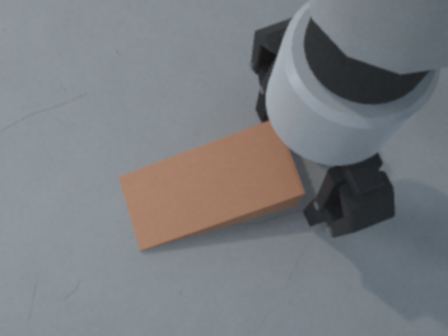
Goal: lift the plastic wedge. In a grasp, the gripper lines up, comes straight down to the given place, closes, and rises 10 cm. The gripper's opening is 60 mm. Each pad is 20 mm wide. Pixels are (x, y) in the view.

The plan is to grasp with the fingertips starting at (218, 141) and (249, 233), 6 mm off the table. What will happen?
It's held firmly, and lifts cleanly.
